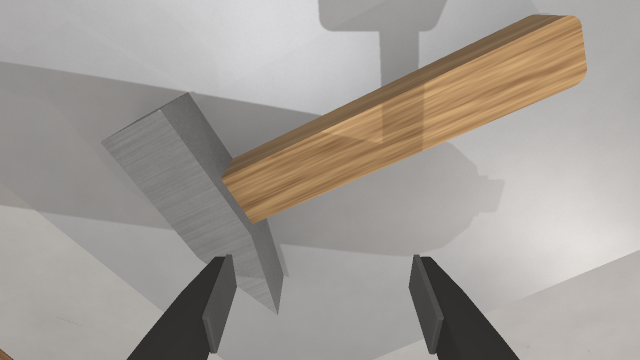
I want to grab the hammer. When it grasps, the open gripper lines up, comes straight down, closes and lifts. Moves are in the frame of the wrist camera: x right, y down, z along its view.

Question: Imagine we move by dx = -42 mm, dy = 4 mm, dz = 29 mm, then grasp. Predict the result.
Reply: The fingers miss it, and close on air.

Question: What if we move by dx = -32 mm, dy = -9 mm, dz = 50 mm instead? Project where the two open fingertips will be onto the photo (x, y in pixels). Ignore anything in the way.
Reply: [195, 226] and [319, 226]

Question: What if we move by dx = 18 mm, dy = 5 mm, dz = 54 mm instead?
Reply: [295, 251] and [416, 251]

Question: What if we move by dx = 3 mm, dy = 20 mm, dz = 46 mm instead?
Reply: [264, 285] and [391, 286]

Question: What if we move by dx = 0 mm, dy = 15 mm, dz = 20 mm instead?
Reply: [247, 294] and [397, 295]

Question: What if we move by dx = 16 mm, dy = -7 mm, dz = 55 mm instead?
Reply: [293, 227] and [412, 227]

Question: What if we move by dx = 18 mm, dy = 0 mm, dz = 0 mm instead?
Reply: [286, 270] and [462, 270]

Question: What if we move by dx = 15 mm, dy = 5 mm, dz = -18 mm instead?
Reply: [268, 303] and [475, 304]

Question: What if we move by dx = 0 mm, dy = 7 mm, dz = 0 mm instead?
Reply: [234, 290] and [410, 290]
